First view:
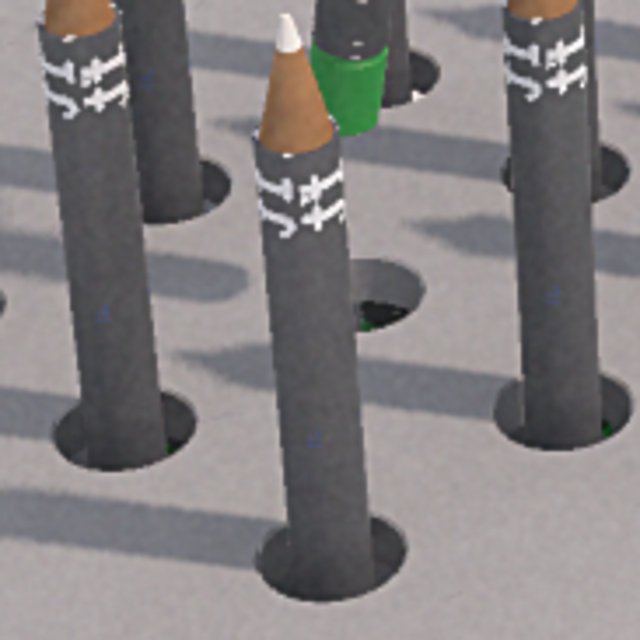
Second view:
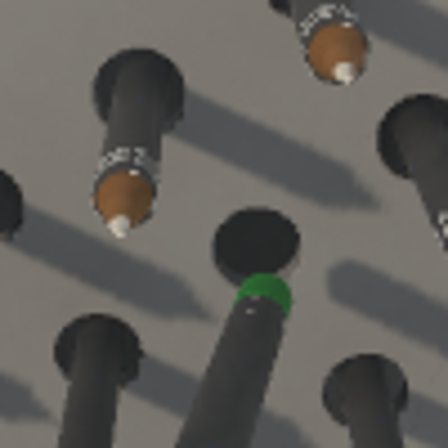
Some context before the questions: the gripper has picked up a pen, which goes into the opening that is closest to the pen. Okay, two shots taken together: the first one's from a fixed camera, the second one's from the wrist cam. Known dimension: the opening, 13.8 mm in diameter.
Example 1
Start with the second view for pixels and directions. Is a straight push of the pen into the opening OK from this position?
Not yet. Swing the pen's back end 8 degrees right and 5 degrees to the far side, pivoting on its leading end. Then slide it straight in.
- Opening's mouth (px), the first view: (356, 293)
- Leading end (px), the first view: (340, 121)
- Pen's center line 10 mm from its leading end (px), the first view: (350, 38)
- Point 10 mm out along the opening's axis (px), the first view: (349, 212)
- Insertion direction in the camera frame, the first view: [-0.01, 0.89, 0.46]
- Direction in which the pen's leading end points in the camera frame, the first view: [-0.17, 0.86, 0.47]
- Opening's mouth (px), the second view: (257, 250)
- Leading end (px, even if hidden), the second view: (265, 297)
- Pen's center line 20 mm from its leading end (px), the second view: (247, 348)
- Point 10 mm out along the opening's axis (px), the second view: (260, 274)
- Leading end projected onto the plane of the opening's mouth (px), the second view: (259, 240)
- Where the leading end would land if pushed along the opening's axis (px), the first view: (354, 301)
